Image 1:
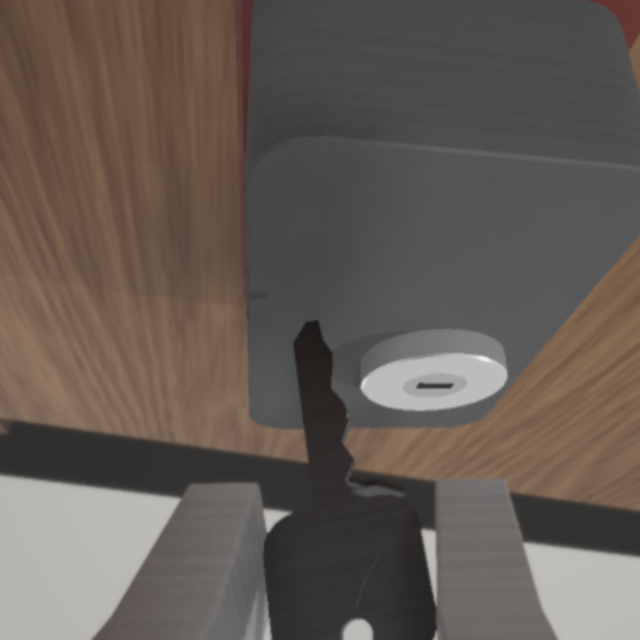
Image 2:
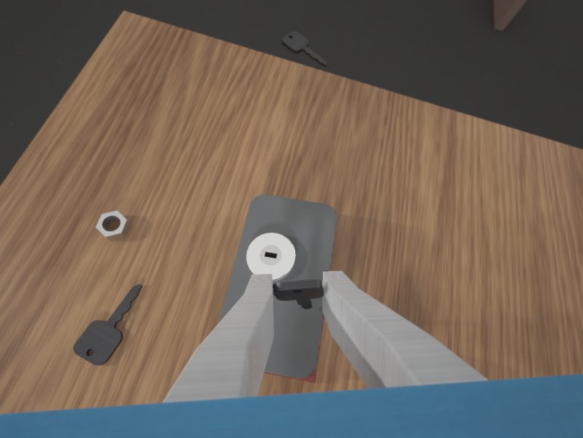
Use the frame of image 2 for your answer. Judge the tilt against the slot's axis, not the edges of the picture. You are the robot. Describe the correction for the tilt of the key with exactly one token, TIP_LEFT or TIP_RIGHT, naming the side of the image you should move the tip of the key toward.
TIP_LEFT
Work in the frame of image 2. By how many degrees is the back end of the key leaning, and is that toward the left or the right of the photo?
7°, toward the left.
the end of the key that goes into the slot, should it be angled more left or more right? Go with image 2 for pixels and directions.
left
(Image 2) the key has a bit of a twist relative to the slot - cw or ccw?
ccw
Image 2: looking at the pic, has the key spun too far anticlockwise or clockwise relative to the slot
anticlockwise
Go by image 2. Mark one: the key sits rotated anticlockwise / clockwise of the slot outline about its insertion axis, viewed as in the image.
anticlockwise
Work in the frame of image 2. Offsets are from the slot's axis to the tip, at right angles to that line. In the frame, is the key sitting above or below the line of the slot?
Below
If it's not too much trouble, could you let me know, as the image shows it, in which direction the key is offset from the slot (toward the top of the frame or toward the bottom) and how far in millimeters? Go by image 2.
Toward the bottom of the frame, 29 mm
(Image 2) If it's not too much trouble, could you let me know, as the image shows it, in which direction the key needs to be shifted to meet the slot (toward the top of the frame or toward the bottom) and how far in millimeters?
Toward the top of the frame, 29 mm
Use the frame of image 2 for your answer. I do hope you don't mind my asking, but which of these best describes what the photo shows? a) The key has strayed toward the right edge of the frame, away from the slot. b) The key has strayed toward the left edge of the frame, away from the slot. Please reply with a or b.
a
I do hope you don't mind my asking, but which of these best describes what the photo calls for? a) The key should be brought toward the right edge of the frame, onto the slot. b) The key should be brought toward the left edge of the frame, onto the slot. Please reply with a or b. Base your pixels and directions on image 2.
b
